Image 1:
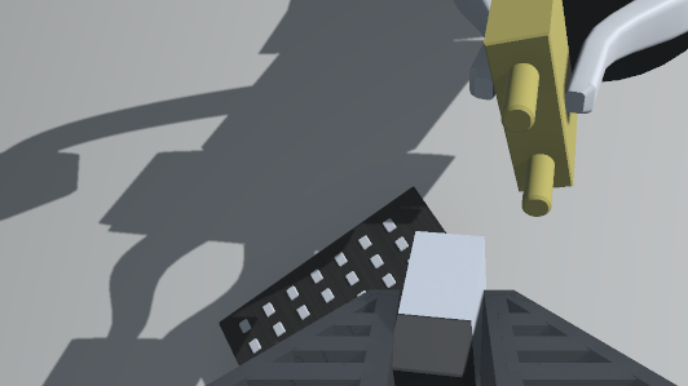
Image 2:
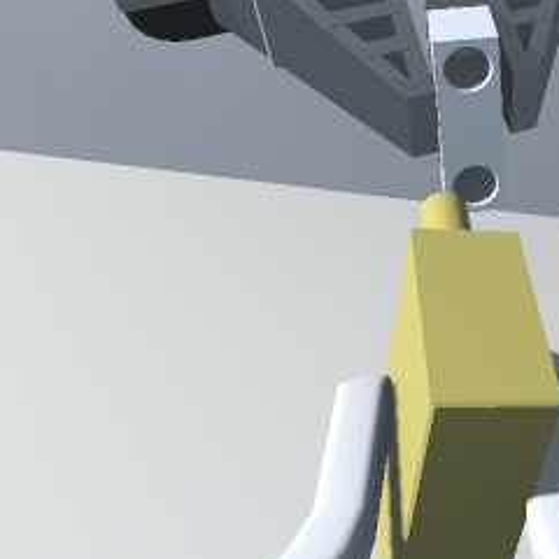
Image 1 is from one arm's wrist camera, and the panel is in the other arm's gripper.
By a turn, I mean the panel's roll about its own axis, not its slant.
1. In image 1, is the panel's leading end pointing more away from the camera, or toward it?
toward
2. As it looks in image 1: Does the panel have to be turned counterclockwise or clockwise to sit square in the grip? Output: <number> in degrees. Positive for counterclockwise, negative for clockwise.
-12
